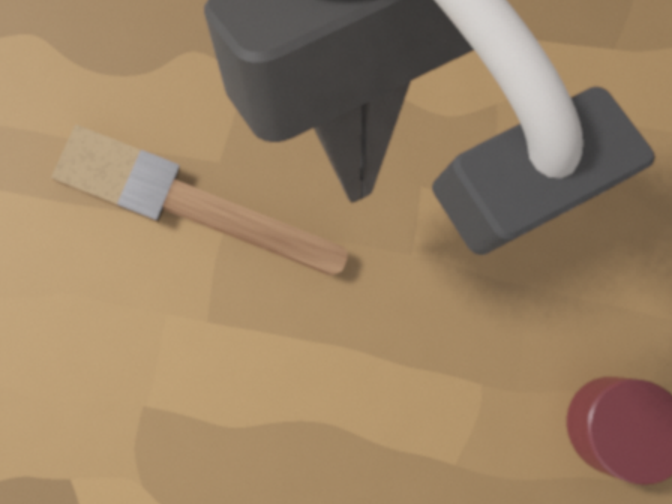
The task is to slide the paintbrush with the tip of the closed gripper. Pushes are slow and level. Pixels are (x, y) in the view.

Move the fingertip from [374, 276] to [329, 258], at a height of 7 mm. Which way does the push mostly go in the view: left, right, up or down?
left

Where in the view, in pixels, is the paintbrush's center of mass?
[179, 198]

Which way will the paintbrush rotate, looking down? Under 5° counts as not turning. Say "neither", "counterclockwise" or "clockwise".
neither
